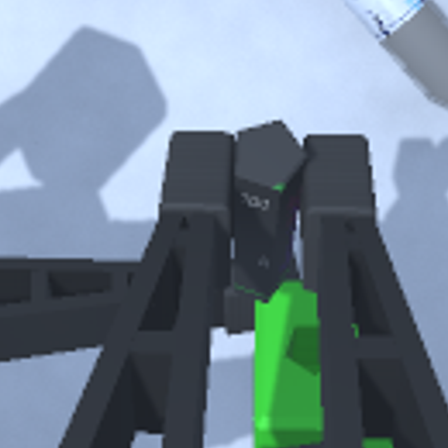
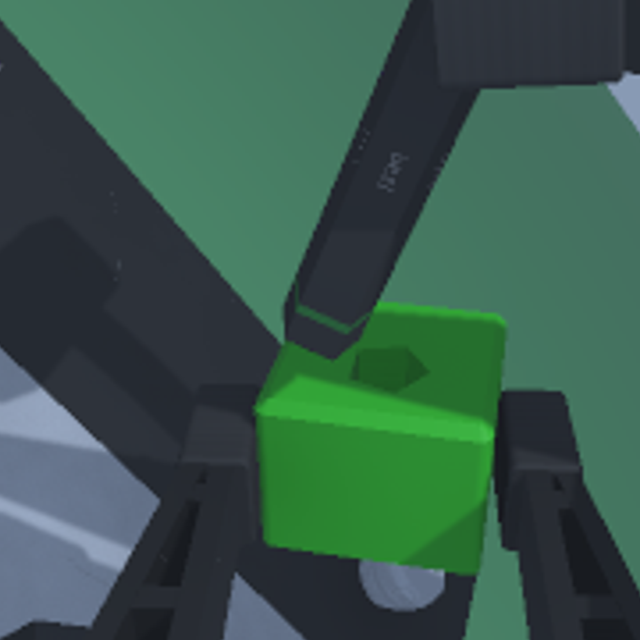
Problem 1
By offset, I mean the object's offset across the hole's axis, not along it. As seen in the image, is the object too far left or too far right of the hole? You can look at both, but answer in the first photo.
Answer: Too far left
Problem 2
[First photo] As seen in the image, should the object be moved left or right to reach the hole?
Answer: Right
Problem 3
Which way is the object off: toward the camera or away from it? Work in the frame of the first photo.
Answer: Away from the camera, 7.2 mm.
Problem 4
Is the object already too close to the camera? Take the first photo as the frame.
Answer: No
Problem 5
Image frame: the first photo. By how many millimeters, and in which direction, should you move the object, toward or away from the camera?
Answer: 7.2 mm toward the camera
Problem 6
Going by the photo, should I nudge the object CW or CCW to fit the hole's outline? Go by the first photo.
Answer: Nudge it 17° CW.
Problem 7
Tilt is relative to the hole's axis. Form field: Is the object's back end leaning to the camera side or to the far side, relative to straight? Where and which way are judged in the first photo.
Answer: The back end leans 21° to the camera side.
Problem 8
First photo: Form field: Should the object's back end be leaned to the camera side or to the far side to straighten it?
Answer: The back end should be leaned 21° to the far side.
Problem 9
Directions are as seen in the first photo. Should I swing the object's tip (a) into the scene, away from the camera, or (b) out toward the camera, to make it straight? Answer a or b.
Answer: b
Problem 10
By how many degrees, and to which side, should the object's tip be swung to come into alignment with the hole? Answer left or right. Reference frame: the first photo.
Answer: 2 degrees, right
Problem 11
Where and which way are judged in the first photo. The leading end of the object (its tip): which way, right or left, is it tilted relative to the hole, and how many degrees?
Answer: Left, 2°
